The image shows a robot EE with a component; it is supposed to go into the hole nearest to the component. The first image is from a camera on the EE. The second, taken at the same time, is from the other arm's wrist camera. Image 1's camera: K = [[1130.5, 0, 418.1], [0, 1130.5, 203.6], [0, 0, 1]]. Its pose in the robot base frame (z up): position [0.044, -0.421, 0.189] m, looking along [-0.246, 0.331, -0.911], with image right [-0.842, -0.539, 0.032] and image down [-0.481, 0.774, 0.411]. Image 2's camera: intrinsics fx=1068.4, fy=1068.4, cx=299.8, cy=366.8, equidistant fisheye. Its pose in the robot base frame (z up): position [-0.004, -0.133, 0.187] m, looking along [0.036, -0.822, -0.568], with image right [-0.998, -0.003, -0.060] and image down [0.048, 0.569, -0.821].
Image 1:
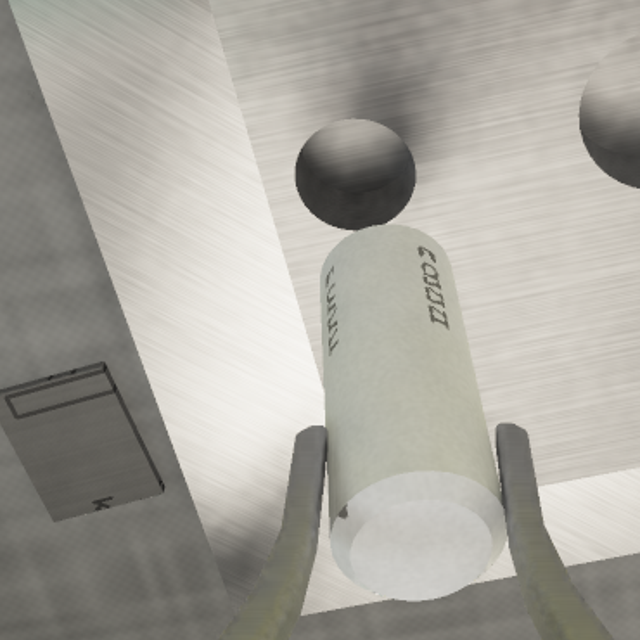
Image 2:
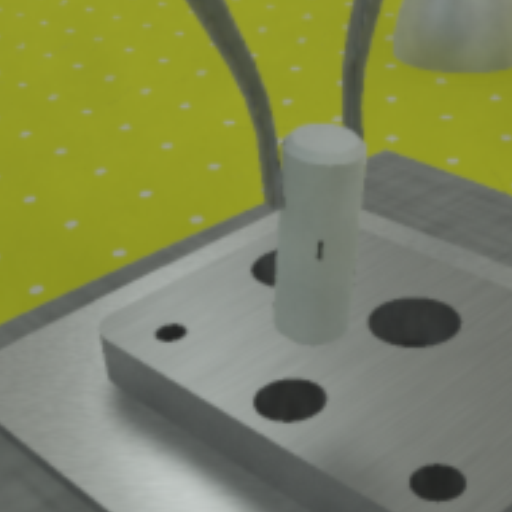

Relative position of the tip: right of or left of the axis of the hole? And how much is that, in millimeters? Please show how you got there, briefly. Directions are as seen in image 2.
Tip at x=311, y=327, hole at x=290, y=399
Gap along the axis ≈ 23.3 mm
Pushed straight in, it lands at x=315, y=403
Its miss has a component of 25.6 px right
Scale that way ≈ 3.83 px/mm
Offset = 25.6 / 3.83 = 6.7 mm
Answer: Right, 6.7 mm
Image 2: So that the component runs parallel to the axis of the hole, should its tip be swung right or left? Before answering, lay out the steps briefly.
Tip at x=311, y=327
50 mm back along its center line: x=324, y=145
If it were straight, that would be at x=298, y=140
The difference has a component of 25.2 px right
At about 4.47 px/mm, that's 25.2 / 4.47 = 5.6 mm
Its back end leans asin(5.6 / 50) = 6° that way, so its tip points left
Answer: Right
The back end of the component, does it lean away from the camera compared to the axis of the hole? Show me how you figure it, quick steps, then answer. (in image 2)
If it were straight, the component would be seen about 57° from end-on
It's seen about 54° from end-on
Its back end leans 57 - 54 = 3° towards the camera, so its tip points away from the camera
Answer: No
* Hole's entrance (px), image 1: x=355, y=175
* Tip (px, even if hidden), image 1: x=385, y=273
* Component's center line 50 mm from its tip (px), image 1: x=419, y=537
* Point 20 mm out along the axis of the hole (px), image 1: x=352, y=229
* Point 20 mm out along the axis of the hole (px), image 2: x=284, y=335
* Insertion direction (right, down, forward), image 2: [0.06, 0.82, 0.57]
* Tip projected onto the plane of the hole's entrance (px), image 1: x=384, y=206
